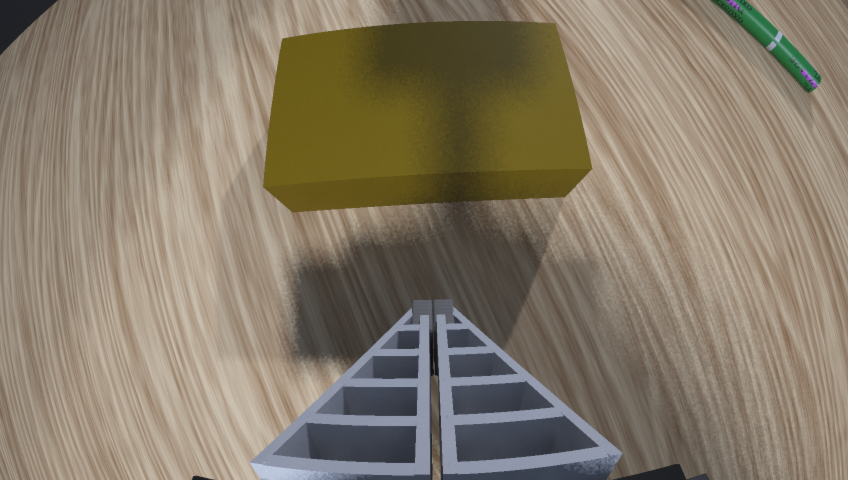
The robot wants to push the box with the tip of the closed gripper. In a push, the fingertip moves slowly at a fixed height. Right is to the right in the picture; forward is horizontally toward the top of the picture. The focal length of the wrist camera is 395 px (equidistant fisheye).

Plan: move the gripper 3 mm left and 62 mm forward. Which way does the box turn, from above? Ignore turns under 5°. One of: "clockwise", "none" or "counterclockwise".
none

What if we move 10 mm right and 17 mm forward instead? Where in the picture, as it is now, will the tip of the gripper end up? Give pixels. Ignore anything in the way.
[465, 269]

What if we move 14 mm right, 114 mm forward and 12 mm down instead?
[462, 49]
